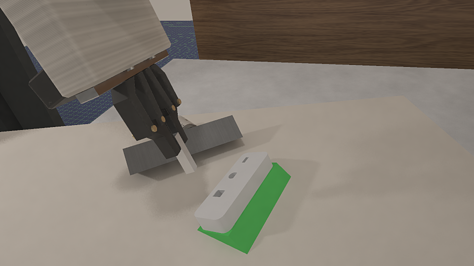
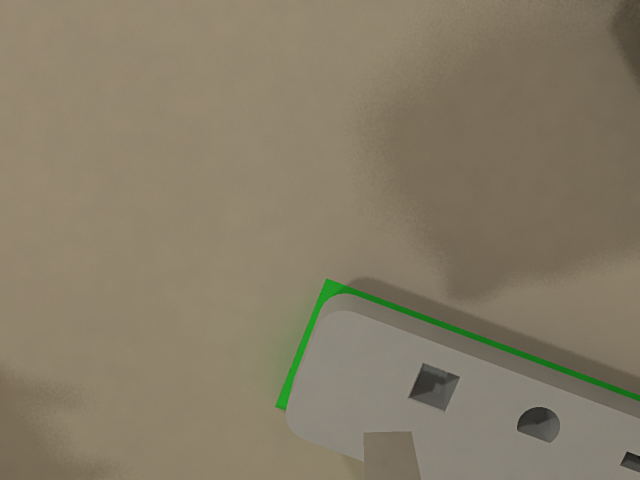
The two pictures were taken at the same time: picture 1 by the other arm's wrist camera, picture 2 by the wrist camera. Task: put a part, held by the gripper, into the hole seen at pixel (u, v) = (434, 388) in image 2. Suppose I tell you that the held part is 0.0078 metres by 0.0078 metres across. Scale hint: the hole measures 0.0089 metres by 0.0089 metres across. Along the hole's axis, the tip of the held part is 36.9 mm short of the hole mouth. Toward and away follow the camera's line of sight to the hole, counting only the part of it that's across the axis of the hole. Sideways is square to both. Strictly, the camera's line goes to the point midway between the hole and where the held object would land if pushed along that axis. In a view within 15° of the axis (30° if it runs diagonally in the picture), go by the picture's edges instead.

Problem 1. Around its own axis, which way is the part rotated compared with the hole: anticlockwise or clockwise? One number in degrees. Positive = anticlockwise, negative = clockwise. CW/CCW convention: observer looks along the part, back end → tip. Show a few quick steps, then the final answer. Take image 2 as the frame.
Across its tip, its midline runs from (364, 454) to (412, 453)
Matched to the hole, that would run from (365, 445) to (410, 462)
So it's rolled about 24° anticlockwise
Answer: 24

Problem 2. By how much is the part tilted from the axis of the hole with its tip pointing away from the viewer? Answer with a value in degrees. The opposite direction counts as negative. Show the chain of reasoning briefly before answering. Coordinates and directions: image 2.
If it were straight, the part would be seen about 30° from end-on
It's seen about 30° from end-on
Its back end leans 30 - 30 = 0°
Answer: 0

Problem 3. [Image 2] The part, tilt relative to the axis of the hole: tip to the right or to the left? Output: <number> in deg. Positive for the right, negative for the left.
0

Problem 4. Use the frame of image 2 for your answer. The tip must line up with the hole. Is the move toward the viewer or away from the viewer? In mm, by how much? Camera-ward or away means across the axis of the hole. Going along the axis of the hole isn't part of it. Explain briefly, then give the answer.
Image 2: tip at (388, 453), hole at (434, 388)
Image 1: tip at (191, 170), hole at (218, 193)
Let g be the gap along the axis, d the offset away from image 2's camera, and s the offset to the right in image 2
s ≈ -11.4 mm
In image 2 it looks 7.9 mm out along the axis: 0.42 g + 0.9 d + 0.09 s = 7.9
In image 1 it looks 27.3 mm out along the axis: 0.86 g - 0.16 d + 0.49 s = 27.3
Solving: g = 36.9 mm, d = -7.3 mm
Answer: away, 7.3 mm
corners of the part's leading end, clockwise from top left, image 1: (189, 168), (197, 166), (194, 171), (186, 174)
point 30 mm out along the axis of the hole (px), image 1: (204, 166)
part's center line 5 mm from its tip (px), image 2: (390, 470)
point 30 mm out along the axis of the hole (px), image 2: (458, 458)
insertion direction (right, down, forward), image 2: [0.06, -0.17, 0.98]
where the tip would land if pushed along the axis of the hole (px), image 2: (378, 368)
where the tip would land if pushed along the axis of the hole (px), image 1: (210, 203)
